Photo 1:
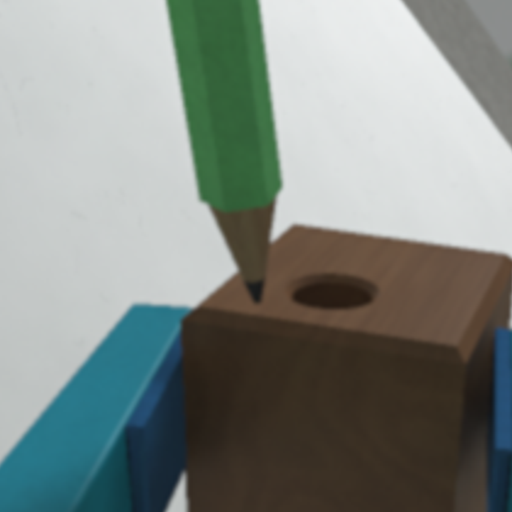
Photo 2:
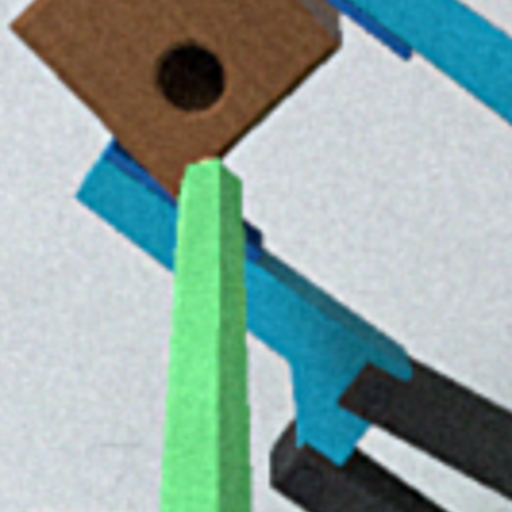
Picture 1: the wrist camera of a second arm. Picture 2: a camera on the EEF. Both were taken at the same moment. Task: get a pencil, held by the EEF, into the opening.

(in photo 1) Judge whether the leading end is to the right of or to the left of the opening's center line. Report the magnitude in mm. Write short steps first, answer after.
Leading end at (257, 302), opening at (332, 290)
Gap along the axis ≈ 1.3 mm
Pushed straight in, it lands at (257, 315)
Its miss has a component of 74.5 px to the left
Scale that way ≈ 10.36 px/mm
Offset = 74.5 / 10.36 = 7.2 mm
=> Left, 7.2 mm
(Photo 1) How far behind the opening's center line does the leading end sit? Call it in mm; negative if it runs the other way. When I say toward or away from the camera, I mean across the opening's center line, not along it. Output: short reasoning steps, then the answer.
Leading end at (257, 302), opening at (332, 290)
Gap along the axis ≈ 1.3 mm
Pushed straight in, it lands at (257, 315)
Its miss has a component of 24.9 px toward the viewer
Scale that way ≈ 4.03 px/mm
Offset = 24.9 / 4.03 = 6.2 mm
=> -6.2
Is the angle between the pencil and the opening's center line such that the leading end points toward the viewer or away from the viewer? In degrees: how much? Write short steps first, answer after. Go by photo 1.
If it were straight, the pencil would be seen about 67° from end-on
It's seen about 60° from end-on
Its rear end leans 67 - 60 = 7° toward the viewer, so its leading end points away from the viewer
=> Away, 7 degrees
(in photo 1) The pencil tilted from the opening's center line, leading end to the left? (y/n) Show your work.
Leading end at (257, 302)
20 mm back along its center line: (227, 100)
If it were straight, that would be at (257, 91)
The difference has a component of 27.7 px to the left
At about 11.91 px/mm, that's 27.7 / 11.91 = 2.3 mm
Its rear end leans asin(2.3 / 20) = 7° that way, so its leading end points to the right
=> No
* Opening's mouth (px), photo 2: (191, 79)
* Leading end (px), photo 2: (211, 158)
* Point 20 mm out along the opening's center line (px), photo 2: (177, 99)
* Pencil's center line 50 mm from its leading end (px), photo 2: (208, 320)
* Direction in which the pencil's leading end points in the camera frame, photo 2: [-0.10, -0.48, 0.87]
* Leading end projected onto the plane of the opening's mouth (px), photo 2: (212, 156)
